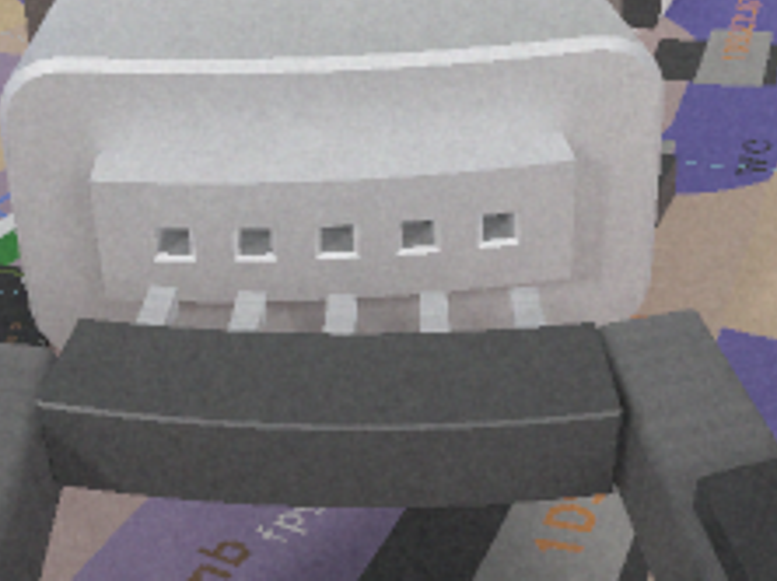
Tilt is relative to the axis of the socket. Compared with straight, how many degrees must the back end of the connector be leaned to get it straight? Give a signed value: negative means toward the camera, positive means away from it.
+4°

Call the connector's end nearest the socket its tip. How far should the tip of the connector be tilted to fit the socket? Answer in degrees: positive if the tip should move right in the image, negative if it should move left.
-5°

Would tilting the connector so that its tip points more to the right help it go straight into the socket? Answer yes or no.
no

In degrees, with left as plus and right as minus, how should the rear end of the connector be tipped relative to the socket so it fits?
-5°
